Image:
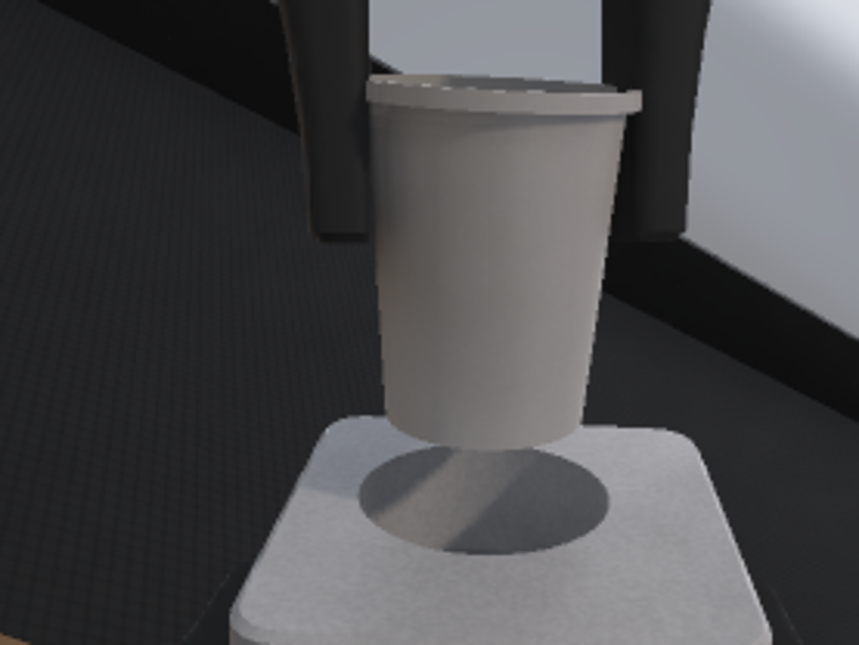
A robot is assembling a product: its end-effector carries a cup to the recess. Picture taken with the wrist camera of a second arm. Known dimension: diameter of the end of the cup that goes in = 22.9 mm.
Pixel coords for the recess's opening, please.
(484, 492)
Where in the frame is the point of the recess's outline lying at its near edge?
(482, 555)
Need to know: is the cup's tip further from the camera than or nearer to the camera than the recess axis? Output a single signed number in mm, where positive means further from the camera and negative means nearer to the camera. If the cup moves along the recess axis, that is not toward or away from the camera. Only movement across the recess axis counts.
2
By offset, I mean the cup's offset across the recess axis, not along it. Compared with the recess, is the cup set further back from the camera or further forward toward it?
Further back
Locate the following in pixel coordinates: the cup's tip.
(484, 411)
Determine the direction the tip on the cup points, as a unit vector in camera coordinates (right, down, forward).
[-0.05, 0.97, 0.22]
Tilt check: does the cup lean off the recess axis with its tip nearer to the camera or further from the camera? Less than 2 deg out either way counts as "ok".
ok
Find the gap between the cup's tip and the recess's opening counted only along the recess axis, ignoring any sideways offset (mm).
9
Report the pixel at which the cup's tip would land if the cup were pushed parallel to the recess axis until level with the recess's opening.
(481, 485)
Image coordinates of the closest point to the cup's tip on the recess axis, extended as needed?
(488, 417)
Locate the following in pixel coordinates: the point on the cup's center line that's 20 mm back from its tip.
(491, 243)
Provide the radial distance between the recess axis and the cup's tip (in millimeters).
2
